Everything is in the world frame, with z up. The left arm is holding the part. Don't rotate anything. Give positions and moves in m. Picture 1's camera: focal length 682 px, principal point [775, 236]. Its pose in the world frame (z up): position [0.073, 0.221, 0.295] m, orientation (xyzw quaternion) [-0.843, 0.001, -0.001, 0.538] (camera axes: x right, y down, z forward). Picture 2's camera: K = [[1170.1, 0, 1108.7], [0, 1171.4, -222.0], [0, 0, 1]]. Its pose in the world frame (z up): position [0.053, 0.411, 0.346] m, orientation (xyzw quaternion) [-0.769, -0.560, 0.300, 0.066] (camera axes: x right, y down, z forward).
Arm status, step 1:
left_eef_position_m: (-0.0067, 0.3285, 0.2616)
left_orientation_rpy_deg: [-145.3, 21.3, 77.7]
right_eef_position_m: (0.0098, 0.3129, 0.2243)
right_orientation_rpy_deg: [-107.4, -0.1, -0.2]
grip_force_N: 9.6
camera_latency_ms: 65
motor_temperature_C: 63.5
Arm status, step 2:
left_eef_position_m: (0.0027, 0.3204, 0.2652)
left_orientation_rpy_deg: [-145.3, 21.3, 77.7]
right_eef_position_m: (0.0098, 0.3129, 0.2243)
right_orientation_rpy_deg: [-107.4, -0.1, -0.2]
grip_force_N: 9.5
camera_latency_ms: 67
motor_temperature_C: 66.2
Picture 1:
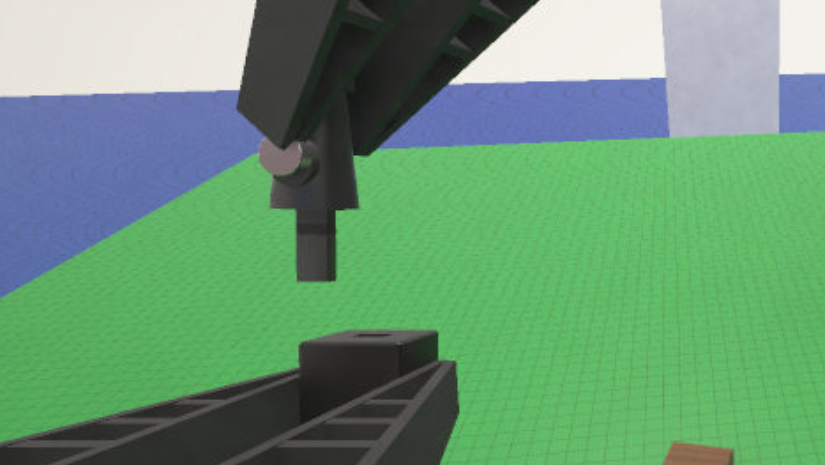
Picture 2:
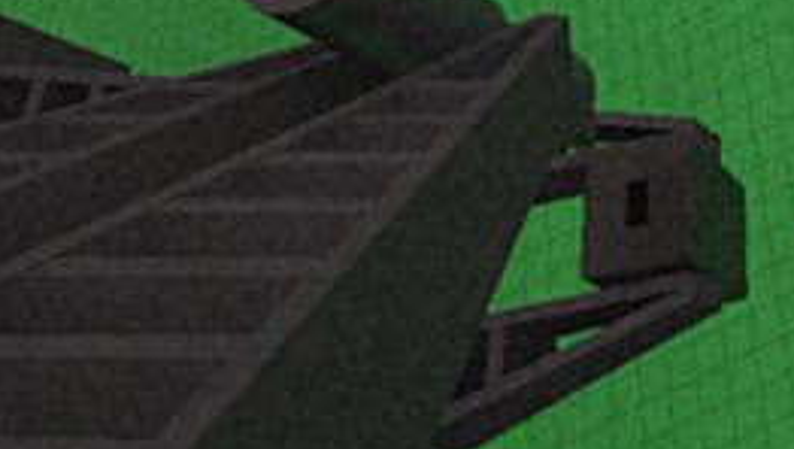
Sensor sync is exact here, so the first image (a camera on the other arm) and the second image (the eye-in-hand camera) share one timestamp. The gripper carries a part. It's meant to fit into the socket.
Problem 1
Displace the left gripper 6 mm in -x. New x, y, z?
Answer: (-0.0033, 0.3204, 0.2652)
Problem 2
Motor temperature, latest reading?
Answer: 66.2 C
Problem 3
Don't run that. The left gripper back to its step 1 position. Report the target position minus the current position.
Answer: (-0.0094, 0.0081, -0.0036)
